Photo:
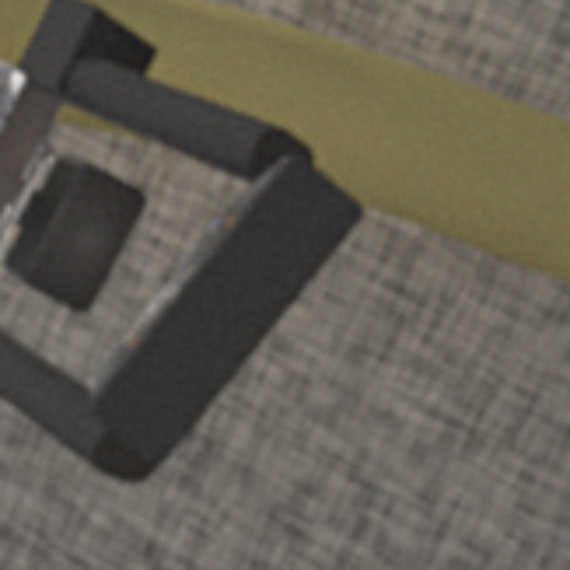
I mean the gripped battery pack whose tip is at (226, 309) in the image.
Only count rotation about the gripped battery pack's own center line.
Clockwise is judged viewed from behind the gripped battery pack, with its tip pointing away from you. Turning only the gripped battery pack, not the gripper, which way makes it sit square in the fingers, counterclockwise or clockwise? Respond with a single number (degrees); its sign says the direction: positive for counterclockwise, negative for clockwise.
-11
